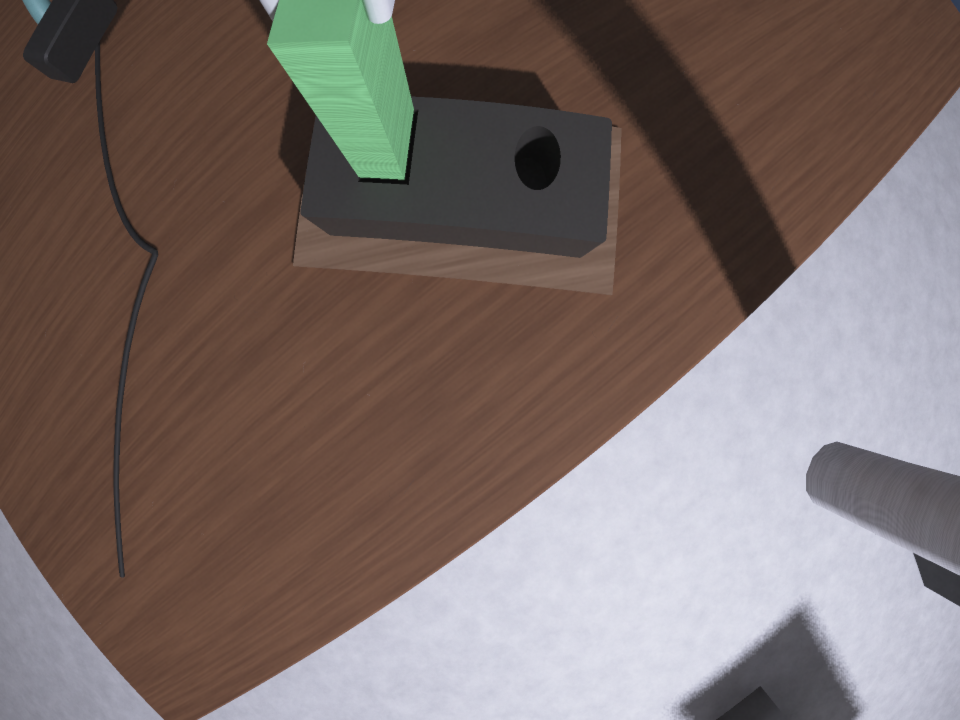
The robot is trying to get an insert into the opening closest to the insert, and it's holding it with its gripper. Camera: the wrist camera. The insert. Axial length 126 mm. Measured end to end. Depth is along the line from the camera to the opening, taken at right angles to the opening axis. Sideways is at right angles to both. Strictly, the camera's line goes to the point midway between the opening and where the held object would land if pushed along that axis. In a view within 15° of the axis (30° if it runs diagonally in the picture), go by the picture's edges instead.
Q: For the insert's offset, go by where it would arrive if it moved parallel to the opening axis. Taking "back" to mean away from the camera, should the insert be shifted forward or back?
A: forward
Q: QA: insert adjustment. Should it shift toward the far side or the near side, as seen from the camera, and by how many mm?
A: Near side, 1.0 mm
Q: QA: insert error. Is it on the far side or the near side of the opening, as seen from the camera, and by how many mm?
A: Far side, 1.0 mm
